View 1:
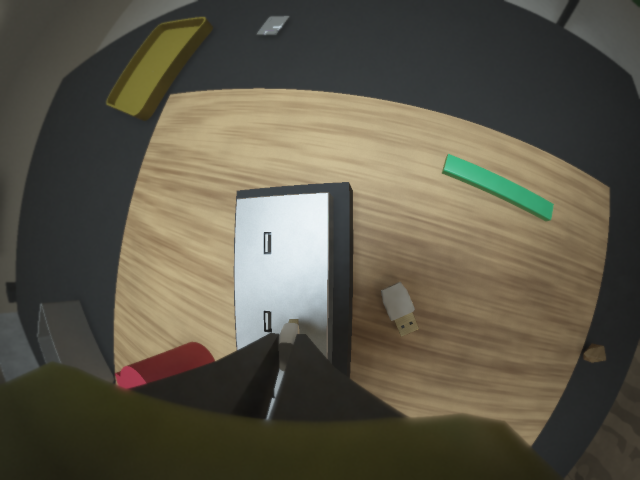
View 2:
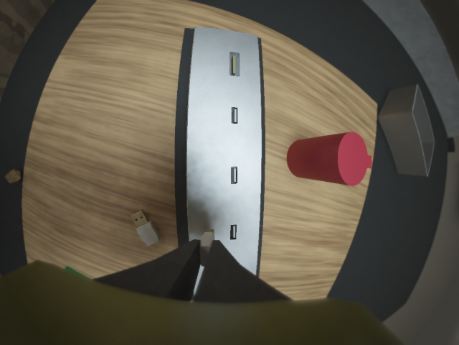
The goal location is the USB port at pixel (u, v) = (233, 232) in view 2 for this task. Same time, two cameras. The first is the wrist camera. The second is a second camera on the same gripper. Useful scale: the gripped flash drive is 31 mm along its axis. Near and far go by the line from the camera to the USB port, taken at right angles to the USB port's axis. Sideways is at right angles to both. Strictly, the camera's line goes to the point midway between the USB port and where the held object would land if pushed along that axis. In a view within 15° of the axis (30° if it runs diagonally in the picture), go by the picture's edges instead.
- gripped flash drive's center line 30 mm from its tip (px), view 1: [286, 356]
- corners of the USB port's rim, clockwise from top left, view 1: [263, 310], [271, 311], [271, 332], [264, 331]
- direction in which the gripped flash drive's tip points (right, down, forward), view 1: [0.00, 0.00, 1.00]
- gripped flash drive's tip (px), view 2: [211, 237]

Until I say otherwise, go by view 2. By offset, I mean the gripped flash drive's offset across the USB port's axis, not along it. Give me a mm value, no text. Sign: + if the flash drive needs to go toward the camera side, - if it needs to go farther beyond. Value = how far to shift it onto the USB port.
-8.3

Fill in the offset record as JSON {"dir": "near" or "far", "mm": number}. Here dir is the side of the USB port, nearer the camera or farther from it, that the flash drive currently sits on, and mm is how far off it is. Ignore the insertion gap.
{"dir": "near", "mm": 8.3}

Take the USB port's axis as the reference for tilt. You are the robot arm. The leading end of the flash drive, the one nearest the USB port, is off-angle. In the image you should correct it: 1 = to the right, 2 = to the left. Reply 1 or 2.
2

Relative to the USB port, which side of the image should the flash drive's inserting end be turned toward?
Left
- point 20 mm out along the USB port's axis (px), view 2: [241, 243]
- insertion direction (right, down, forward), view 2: [-0.24, -0.06, 0.97]
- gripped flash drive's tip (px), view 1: [294, 330]
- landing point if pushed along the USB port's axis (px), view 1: [298, 326]
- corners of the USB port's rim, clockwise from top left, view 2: [230, 225], [236, 224], [236, 239], [230, 239]
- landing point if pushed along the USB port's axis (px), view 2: [209, 233]
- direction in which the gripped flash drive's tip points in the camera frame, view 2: [0.00, 0.00, 1.00]

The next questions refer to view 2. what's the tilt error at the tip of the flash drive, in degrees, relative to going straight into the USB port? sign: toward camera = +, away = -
-9°

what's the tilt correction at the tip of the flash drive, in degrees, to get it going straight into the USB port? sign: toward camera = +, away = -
+9°
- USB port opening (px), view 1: [267, 321]

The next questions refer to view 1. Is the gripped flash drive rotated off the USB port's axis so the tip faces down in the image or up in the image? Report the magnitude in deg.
up, 4°

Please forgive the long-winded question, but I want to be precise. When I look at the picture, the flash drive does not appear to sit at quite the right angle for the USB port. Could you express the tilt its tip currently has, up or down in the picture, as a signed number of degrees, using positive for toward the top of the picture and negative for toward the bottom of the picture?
+4°
